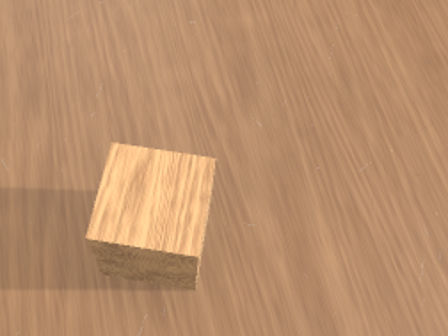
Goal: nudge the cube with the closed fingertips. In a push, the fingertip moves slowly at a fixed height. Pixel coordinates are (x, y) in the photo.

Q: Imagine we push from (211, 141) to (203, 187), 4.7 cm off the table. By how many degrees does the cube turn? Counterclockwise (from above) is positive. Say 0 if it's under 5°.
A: -23

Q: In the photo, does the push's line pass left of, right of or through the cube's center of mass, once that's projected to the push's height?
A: Right of it

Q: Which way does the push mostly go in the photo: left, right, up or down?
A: down
